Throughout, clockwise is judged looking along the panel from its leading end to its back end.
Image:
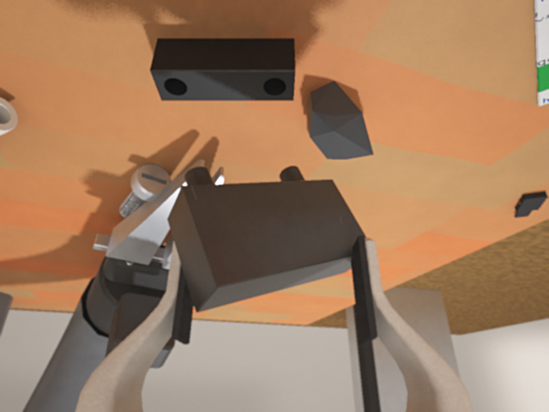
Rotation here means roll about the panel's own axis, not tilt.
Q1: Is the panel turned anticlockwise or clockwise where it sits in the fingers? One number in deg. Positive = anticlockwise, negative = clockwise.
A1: 28.9

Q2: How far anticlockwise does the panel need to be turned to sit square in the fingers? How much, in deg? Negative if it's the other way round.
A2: -28.9
